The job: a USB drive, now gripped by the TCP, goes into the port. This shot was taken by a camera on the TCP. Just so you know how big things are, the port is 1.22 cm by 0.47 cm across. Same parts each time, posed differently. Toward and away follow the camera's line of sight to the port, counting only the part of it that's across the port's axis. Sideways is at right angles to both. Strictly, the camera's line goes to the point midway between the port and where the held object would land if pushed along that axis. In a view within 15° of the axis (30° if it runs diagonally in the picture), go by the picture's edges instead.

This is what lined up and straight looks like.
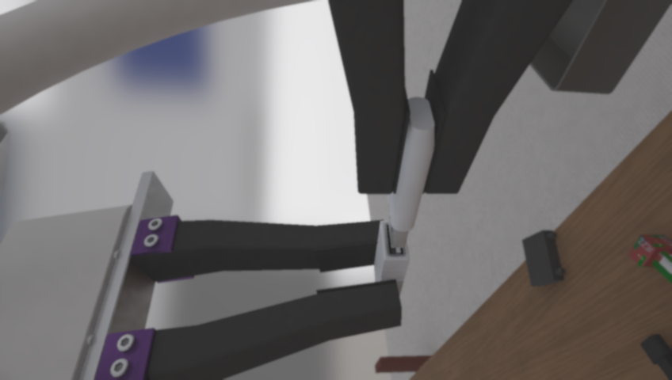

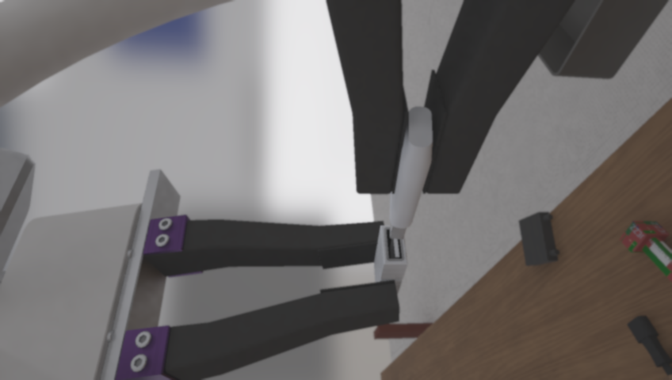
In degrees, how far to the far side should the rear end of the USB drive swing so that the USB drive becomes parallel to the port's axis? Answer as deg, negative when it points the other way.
5
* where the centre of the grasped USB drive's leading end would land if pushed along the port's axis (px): (392, 239)

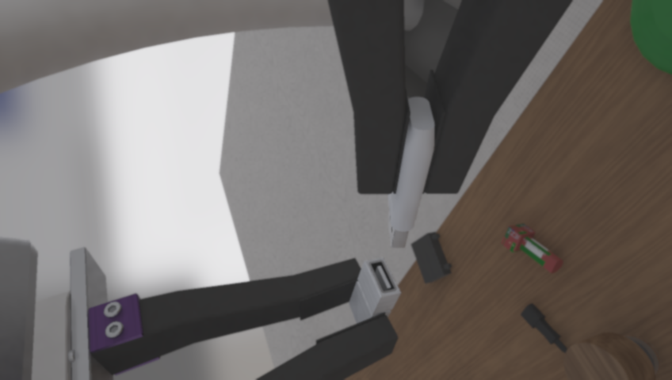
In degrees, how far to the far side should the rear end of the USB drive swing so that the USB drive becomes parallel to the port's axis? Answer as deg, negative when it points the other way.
8
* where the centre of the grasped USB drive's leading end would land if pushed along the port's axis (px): (379, 271)

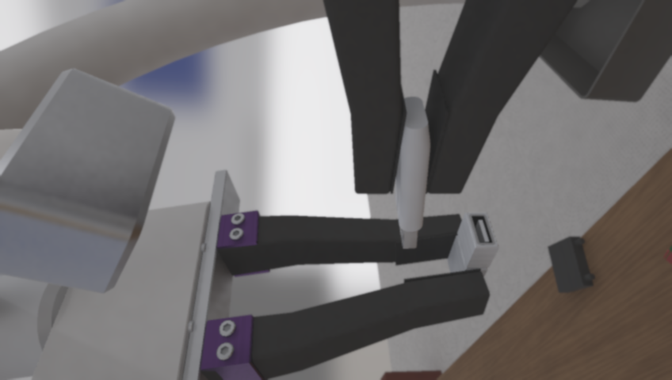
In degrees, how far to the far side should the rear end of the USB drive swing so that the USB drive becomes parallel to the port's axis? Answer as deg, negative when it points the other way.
4
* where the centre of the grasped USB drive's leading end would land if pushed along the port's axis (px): (404, 245)

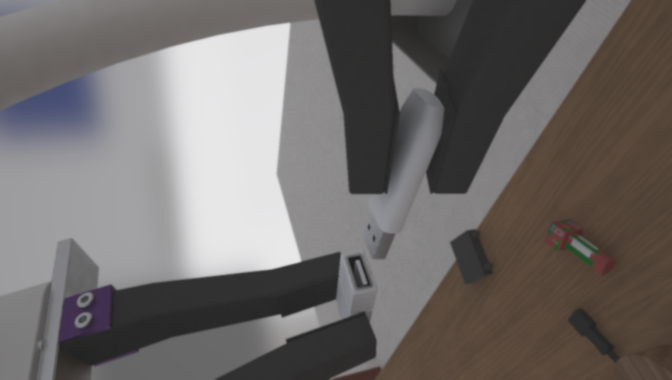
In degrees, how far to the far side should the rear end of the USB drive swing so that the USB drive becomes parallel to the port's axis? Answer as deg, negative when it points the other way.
-14
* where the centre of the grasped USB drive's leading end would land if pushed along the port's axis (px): (368, 267)

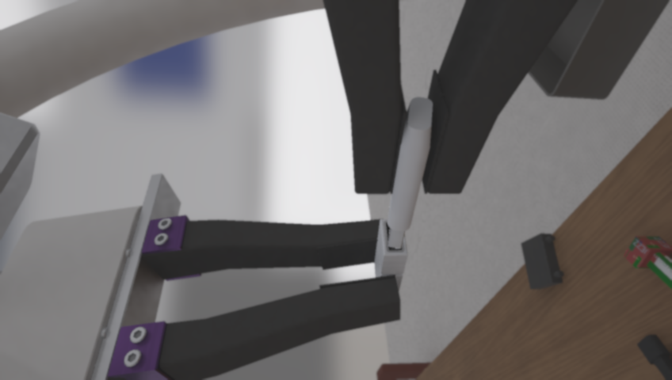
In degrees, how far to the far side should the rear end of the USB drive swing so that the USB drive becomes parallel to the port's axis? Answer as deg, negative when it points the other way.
1
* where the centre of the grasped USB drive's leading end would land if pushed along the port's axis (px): (393, 247)

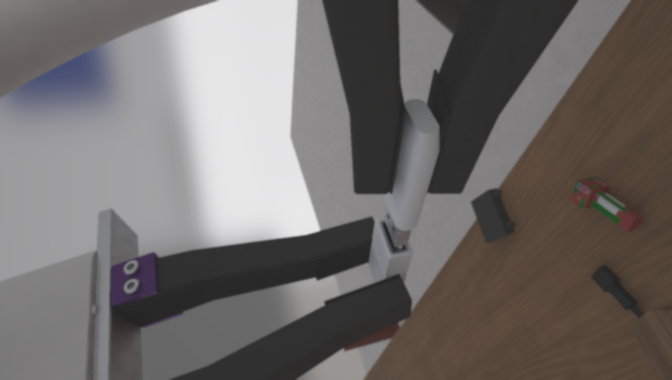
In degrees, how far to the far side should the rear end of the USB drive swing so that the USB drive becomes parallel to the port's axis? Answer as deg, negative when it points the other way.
0
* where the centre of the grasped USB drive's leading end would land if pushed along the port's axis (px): (394, 235)

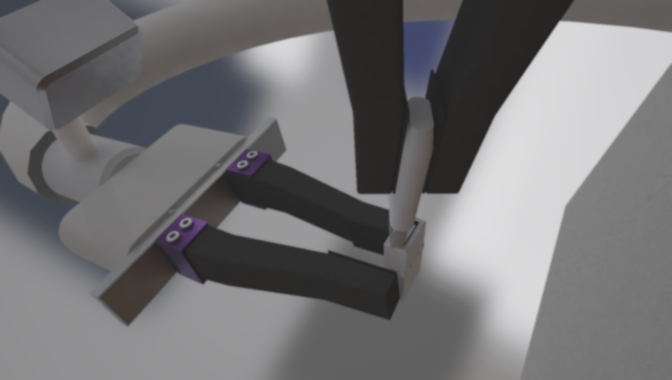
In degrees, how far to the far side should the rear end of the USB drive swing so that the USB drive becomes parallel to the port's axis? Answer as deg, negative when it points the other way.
2
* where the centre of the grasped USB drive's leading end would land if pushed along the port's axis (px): (395, 238)
